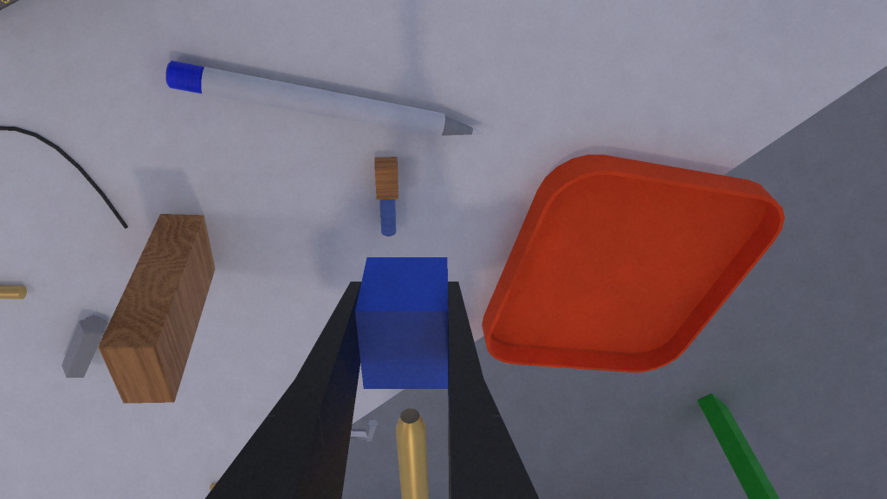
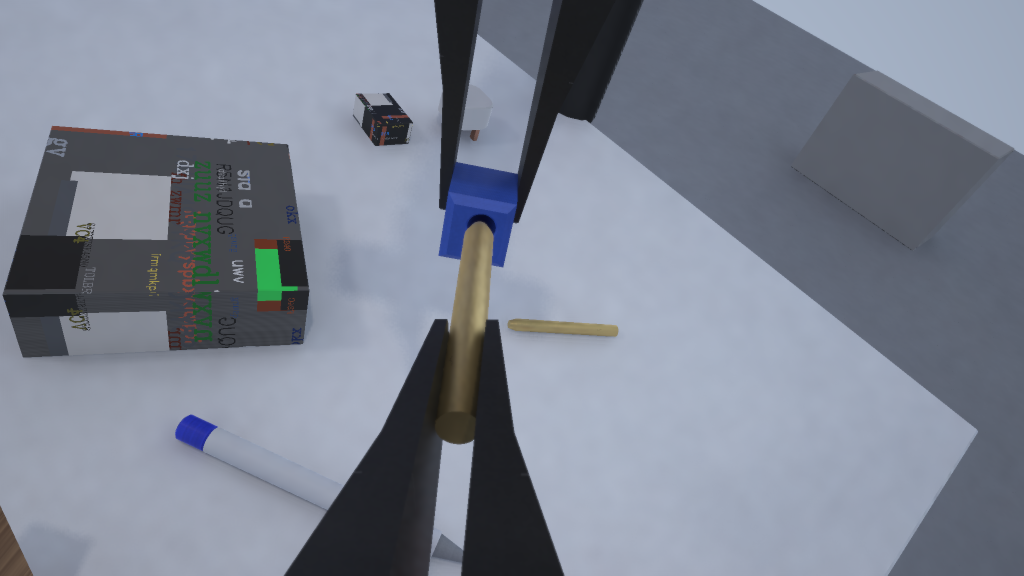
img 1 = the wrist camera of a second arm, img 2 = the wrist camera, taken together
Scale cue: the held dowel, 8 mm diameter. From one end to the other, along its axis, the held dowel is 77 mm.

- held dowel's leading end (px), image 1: x=409, y=415
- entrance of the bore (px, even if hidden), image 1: x=412, y=370
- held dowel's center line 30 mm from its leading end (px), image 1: x=414, y=486
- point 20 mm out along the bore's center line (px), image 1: x=414, y=422
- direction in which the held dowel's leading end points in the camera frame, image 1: [-0.01, -0.85, -0.53]
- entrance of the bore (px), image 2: x=481, y=228
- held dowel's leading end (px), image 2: x=479, y=229
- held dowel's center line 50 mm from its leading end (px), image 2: x=467, y=336
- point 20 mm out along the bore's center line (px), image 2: x=476, y=261
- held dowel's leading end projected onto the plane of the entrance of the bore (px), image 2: x=481, y=212
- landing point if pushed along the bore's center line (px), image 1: x=408, y=385

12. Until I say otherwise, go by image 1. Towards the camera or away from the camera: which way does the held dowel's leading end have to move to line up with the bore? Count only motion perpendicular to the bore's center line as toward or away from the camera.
away

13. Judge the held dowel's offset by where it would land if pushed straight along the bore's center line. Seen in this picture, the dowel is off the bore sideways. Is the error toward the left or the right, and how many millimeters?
Toward the left, 1.1 mm

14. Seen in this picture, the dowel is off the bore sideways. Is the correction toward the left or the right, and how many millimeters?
Toward the right, 1.1 mm
